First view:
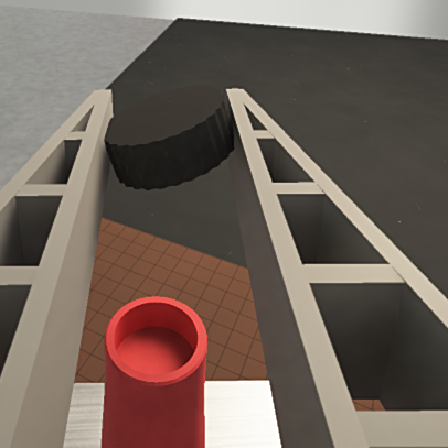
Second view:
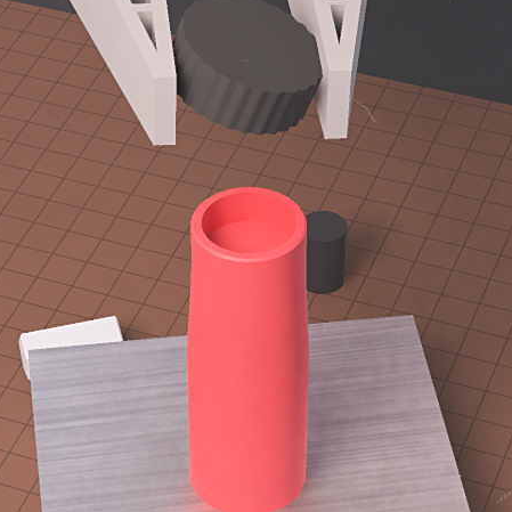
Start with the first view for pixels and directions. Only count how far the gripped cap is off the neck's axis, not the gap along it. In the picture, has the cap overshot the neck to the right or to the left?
It has overshot to the right.
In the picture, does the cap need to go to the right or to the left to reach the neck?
It needs to go to the left.
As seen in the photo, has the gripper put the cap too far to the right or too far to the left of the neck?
It has put it too far to the right.
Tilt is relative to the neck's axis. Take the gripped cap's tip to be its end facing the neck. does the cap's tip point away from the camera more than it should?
no
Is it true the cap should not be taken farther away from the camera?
Yes
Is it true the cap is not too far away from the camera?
No
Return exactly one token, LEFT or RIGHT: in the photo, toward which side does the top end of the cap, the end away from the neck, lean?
LEFT
